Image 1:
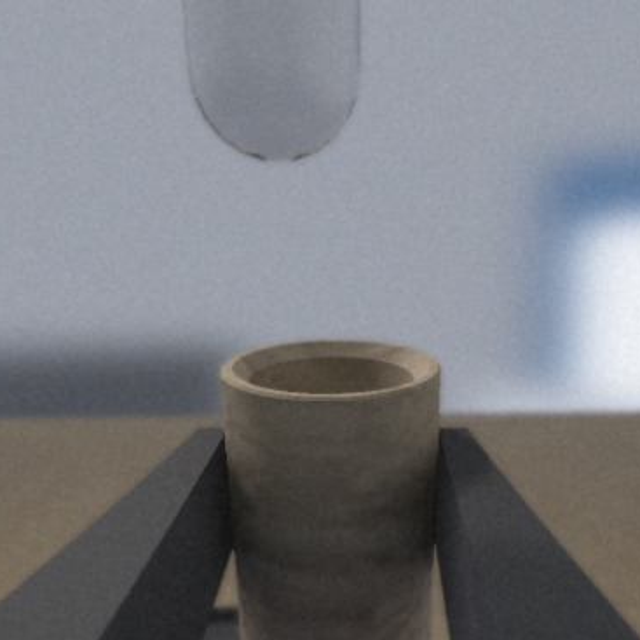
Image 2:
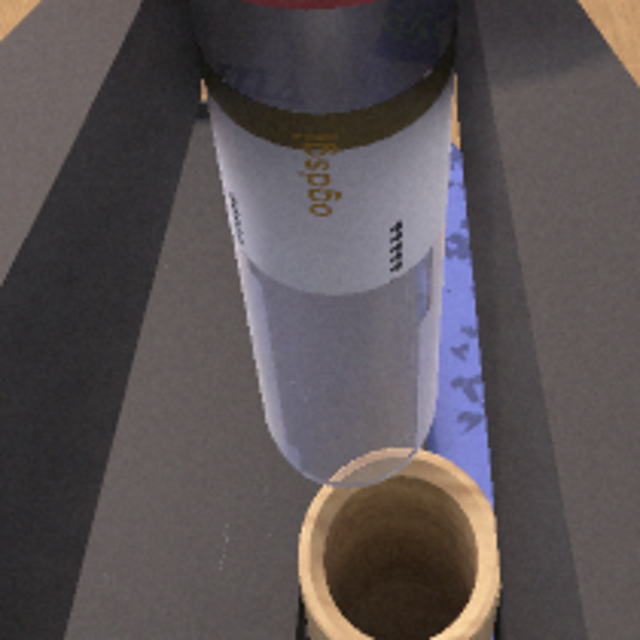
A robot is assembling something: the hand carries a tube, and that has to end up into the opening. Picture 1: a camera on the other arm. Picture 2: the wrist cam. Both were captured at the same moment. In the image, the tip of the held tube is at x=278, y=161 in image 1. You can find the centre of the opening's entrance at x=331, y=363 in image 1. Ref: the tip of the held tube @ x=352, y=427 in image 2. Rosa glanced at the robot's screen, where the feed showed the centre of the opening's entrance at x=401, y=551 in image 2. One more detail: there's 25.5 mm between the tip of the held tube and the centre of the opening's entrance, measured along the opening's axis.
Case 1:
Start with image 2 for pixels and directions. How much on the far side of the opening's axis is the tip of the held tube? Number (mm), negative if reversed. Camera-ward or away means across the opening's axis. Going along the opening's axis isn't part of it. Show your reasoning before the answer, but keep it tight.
Image 2: tip at x=352, y=427, opening at x=401, y=551
Image 1: tip at x=278, y=161, opening at x=331, y=363
Let g be the gap along the axis, d the offset away from image 2's camera, and s the offset to the right in image 2
s ≈ -6.1 mm
In image 2 it looks 14.3 mm out along the axis: 0.3 g + 0.95 d + 0.05 s = 14.3
In image 1 it looks 26.5 mm out along the axis: 0.96 g + 0.27 d + 0.01 s = 26.5
Solving: g = 25.6 mm, d = 7.3 mm
So: 7.3

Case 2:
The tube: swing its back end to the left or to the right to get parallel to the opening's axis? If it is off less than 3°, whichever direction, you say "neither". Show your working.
Tip at x=352, y=427
50 mm back along its center line: x=339, y=225
If it were straight, that would be at x=339, y=225
The difference has a component of 0.0 px to the left
At about 9.74 px/mm, that's 0.0 / 9.74 = 0.0 mm
Its back end leans asin(0.0 / 50) = 0° that way
So: neither

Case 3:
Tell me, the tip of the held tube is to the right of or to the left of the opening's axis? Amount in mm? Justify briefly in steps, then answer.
Tip at x=352, y=427, opening at x=401, y=551
Gap along the axis ≈ 25.5 mm
Pushed straight in, it lands at x=357, y=500
Its miss has a component of 42.5 px to the left
Scale that way ≈ 6.91 px/mm
Offset = 42.5 / 6.91 = 6.2 mm
So: 6.2 mm left

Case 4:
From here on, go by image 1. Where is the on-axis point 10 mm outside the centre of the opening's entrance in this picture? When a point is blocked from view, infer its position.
x=330, y=289

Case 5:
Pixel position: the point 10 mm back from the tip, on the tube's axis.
x=275, y=76

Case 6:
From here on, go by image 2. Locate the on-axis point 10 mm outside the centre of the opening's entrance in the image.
x=401, y=526

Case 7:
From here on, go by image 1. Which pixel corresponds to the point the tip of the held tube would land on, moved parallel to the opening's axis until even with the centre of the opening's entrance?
x=286, y=351
